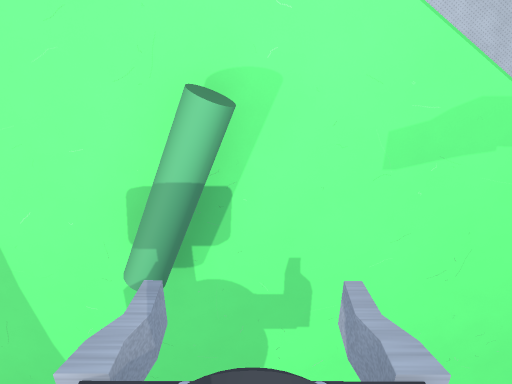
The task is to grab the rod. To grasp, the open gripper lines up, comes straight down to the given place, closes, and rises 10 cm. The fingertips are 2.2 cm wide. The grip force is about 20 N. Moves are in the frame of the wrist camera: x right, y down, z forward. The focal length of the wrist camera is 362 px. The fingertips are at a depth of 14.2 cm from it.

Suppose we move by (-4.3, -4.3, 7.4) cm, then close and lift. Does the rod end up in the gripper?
Yes

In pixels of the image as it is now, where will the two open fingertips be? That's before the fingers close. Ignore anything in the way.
(124, 192) and (240, 192)

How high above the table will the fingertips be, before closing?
0.8 cm

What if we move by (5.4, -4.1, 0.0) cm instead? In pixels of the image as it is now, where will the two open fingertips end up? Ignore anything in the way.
(303, 197) and (478, 198)

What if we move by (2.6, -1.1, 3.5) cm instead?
(237, 258) and (377, 259)

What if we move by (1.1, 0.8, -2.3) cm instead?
(180, 348) and (391, 349)

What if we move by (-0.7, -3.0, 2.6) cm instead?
(165, 219) and (313, 220)

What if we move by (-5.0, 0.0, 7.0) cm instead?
(109, 265) and (227, 266)

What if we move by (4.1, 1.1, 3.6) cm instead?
(267, 303) and (407, 304)

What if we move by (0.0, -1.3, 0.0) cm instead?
(165, 270) and (340, 271)

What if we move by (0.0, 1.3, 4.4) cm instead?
(186, 302) and (320, 302)
